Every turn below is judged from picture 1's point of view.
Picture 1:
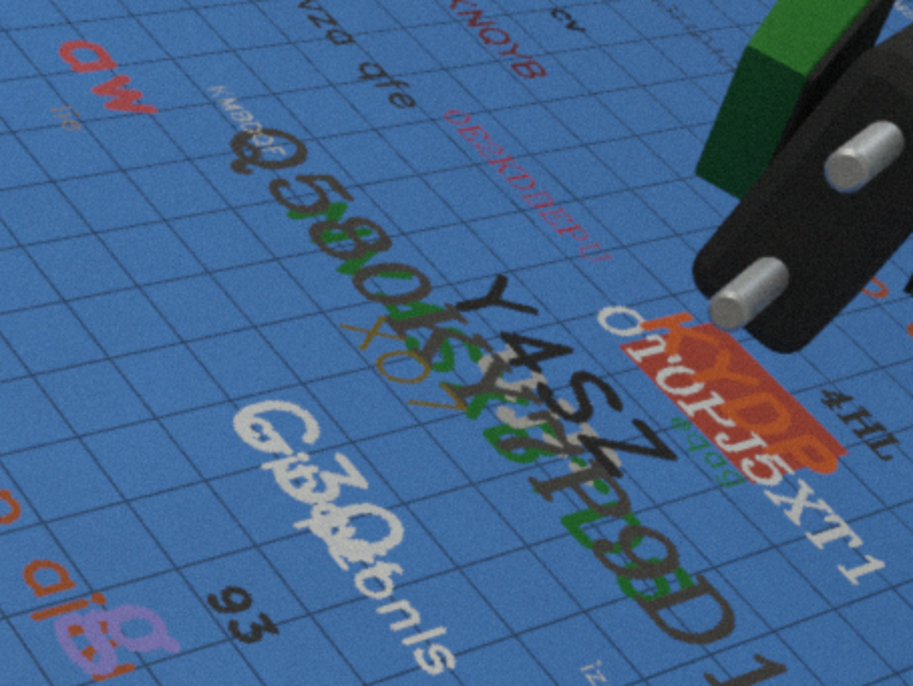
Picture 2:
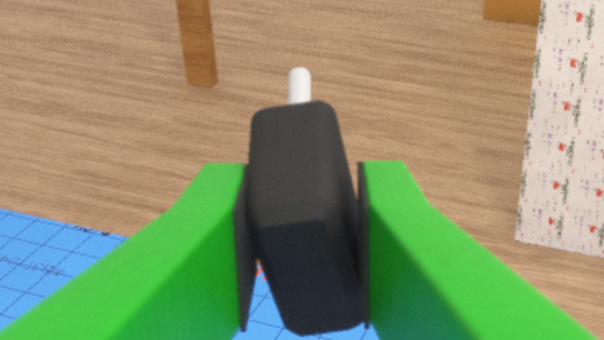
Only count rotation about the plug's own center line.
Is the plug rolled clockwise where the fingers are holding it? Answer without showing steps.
Yes

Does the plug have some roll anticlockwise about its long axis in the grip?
No
